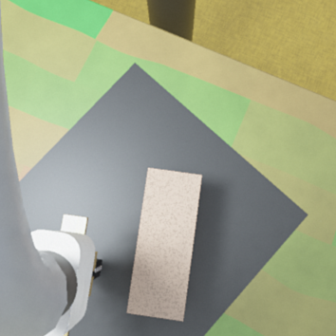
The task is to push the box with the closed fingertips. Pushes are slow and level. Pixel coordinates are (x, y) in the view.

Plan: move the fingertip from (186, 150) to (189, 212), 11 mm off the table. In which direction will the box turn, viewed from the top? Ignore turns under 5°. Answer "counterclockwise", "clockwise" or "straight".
clockwise
